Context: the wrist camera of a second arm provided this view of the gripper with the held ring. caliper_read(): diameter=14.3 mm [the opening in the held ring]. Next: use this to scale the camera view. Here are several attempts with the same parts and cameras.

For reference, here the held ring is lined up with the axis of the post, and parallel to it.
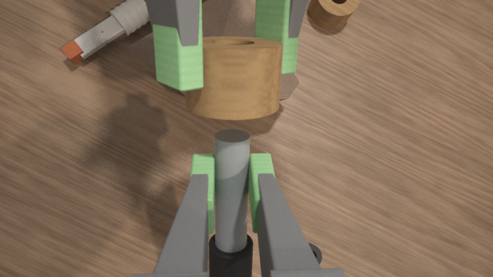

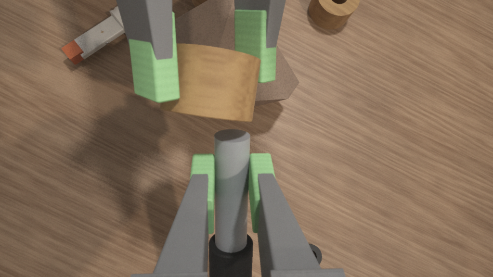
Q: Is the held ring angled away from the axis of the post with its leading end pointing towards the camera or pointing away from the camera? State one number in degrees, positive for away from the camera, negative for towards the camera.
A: -17

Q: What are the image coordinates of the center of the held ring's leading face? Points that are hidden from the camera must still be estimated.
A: (206, 115)

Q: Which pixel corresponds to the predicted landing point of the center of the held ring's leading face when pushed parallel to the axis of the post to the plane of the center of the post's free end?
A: (206, 135)

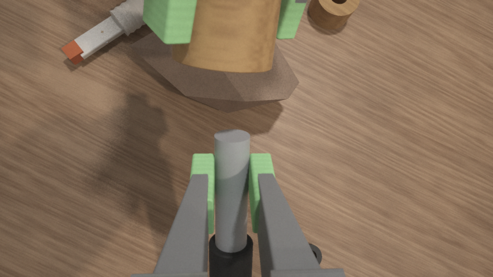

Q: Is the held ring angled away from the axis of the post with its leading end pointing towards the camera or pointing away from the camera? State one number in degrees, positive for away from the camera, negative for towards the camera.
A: -1

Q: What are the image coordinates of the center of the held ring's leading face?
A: (222, 62)

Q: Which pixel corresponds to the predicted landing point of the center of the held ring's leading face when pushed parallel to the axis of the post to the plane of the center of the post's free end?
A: (222, 138)

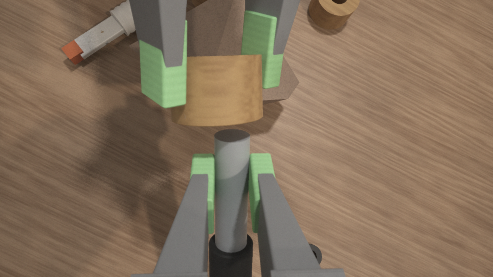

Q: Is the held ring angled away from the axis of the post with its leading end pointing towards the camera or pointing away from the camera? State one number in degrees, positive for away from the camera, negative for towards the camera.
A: -9

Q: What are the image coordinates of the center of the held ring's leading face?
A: (217, 117)

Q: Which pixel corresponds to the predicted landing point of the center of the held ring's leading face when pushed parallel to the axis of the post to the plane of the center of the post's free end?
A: (217, 134)

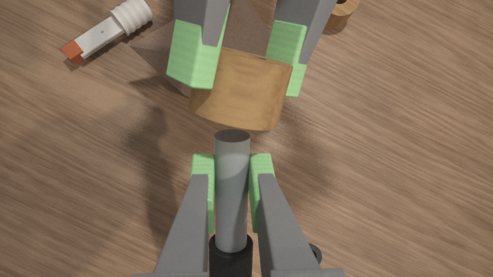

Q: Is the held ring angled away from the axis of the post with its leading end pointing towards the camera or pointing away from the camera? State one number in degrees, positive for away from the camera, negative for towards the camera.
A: -5

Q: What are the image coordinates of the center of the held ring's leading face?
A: (232, 115)

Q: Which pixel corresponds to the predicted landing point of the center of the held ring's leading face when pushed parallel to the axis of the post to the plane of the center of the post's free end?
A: (232, 135)
